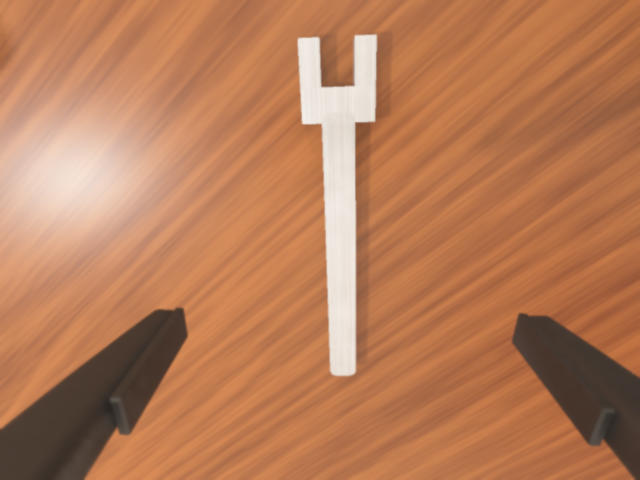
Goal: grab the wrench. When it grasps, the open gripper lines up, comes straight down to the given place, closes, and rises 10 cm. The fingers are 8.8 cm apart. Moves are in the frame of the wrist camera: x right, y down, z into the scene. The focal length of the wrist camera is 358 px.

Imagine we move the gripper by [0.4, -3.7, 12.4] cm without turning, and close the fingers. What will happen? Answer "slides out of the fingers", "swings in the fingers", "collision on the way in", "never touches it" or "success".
success

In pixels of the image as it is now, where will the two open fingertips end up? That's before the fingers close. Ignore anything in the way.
[267, 215] and [410, 216]

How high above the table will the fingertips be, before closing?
0.7 cm
